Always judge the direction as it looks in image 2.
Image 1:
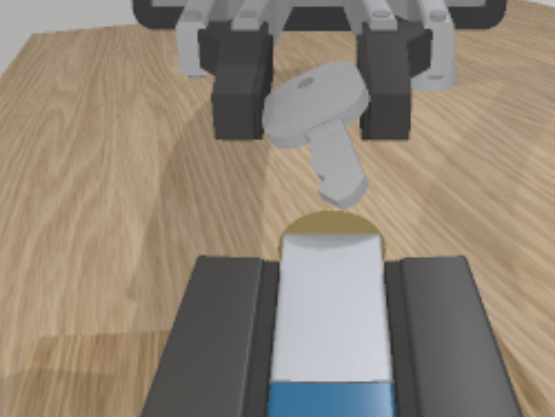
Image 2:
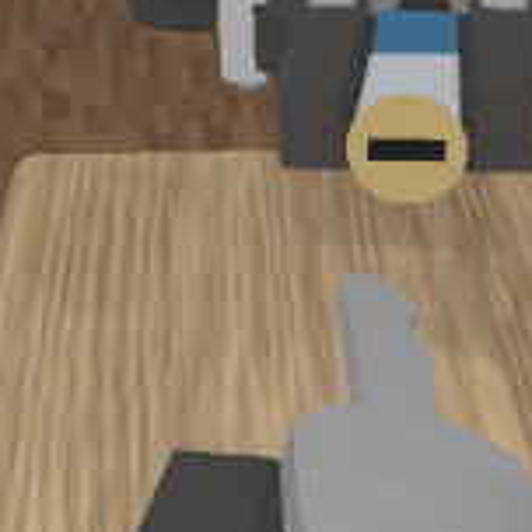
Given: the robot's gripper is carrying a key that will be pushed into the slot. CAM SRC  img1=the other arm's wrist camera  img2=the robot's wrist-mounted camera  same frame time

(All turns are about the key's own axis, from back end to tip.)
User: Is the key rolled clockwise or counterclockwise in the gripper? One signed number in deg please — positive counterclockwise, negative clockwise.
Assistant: -24

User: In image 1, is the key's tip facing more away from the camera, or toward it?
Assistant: toward

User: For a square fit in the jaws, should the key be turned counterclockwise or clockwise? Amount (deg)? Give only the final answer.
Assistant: counterclockwise, 24°
